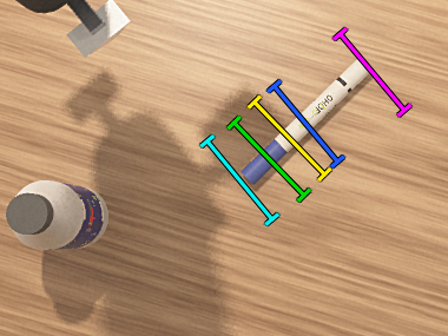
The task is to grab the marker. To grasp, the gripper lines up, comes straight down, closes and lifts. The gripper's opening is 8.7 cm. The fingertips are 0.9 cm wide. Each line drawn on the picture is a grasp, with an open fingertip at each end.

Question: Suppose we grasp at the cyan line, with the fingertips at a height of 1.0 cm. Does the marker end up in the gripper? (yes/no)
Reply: no
